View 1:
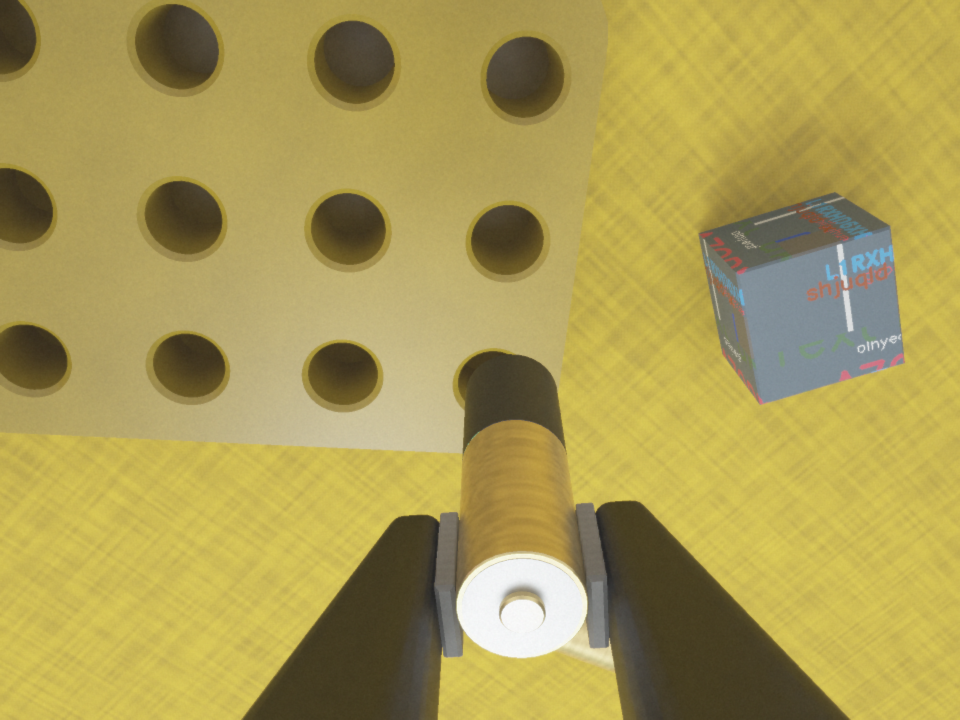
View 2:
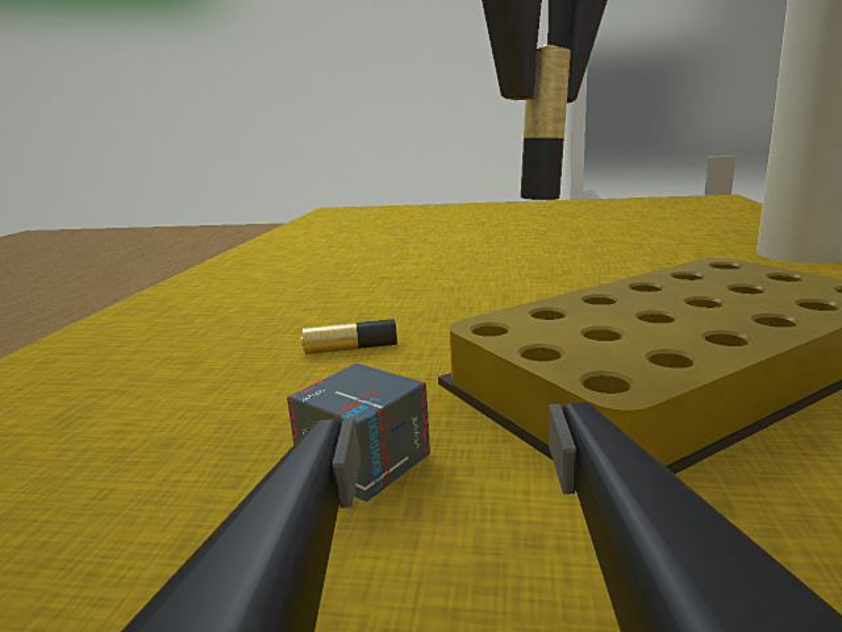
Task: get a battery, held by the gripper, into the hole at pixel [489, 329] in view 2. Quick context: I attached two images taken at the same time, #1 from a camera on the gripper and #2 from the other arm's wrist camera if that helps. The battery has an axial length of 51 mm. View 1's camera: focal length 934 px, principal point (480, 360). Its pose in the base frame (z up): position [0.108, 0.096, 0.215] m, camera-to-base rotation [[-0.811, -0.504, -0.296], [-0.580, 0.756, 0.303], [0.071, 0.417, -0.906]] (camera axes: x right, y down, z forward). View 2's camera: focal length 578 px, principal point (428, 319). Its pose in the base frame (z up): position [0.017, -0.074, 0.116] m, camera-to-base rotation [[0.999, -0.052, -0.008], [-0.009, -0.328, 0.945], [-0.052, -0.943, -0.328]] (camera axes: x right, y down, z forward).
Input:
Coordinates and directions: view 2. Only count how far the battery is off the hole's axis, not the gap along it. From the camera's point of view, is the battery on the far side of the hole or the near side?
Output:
The near side
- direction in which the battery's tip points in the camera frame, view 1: [0.01, -0.42, 0.91]
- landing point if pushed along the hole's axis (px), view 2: (538, 344)
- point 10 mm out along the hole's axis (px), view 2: (489, 307)

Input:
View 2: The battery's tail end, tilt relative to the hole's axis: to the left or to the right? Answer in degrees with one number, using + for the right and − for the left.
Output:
3
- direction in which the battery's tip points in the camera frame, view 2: [-0.01, 0.96, 0.28]
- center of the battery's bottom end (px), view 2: (539, 198)
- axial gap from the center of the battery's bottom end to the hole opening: 57.5 mm

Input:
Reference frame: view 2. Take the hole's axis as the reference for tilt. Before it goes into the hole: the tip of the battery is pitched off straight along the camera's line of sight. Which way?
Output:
Toward the lens

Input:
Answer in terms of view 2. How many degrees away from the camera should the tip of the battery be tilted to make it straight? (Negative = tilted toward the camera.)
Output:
3°
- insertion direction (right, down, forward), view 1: [-0.07, -0.42, 0.91]
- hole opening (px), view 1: (492, 384)
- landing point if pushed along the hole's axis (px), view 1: (483, 271)
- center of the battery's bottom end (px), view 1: (511, 394)
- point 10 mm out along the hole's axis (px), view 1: (496, 405)
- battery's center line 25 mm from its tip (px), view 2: (544, 126)

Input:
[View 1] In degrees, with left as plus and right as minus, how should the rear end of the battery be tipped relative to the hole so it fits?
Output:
-4°

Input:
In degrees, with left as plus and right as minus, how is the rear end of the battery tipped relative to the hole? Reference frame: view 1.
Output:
+4°
